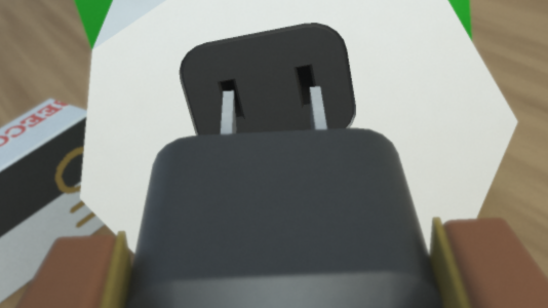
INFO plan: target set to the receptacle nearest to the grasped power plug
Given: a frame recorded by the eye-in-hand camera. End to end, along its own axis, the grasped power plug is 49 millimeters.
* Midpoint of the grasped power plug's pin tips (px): [272, 106]
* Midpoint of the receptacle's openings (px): [268, 93]
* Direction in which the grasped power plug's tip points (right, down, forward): [0.00, -0.53, 0.85]
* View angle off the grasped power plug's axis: 29 degrees
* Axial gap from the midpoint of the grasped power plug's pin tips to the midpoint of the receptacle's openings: 12 mm
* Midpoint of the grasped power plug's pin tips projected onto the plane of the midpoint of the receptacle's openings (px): [270, 71]

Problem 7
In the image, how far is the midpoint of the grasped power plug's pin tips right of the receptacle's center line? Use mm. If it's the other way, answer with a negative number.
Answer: 0

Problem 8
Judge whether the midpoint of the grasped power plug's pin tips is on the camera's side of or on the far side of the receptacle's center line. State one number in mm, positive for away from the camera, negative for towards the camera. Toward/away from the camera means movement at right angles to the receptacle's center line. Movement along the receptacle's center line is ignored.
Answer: -4

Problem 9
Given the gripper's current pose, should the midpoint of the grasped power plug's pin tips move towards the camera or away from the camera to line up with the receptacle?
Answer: Away

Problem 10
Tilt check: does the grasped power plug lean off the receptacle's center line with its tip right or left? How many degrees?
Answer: 0 degrees

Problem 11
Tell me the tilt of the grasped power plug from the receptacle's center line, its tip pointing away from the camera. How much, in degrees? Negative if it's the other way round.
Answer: 0

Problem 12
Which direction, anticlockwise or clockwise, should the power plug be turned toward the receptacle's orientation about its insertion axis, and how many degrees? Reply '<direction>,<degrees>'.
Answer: anticlockwise,9
